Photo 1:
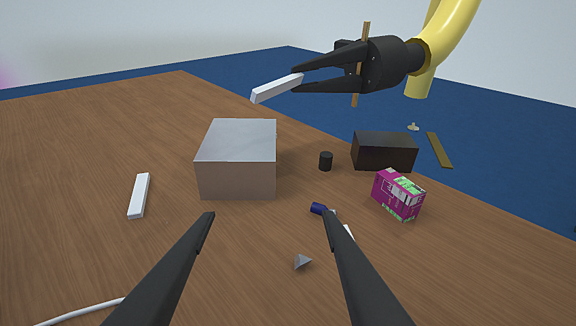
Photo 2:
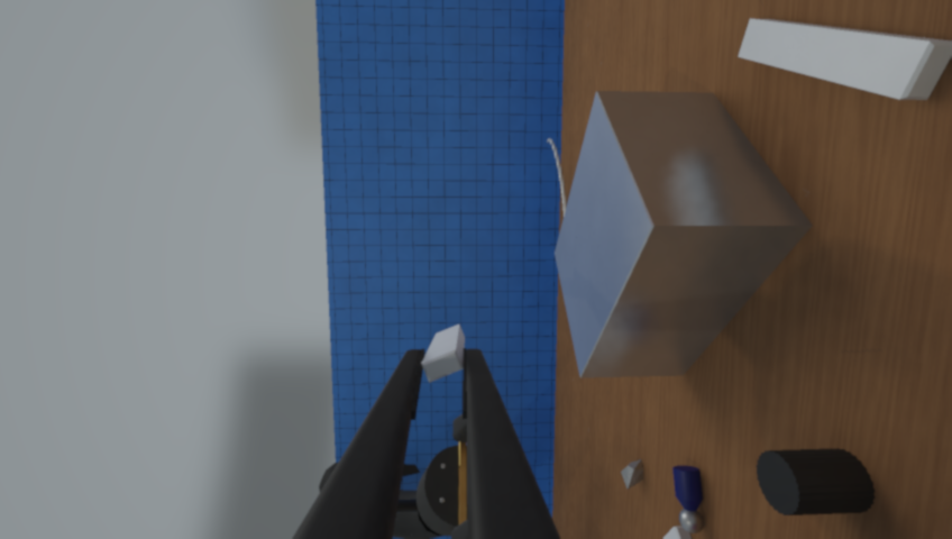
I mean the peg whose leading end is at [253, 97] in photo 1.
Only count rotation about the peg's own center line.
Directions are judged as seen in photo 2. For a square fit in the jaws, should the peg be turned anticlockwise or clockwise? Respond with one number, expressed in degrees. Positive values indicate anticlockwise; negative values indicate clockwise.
-22
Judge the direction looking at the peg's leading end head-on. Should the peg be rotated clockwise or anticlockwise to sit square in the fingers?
anticlockwise
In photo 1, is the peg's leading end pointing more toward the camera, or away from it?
toward
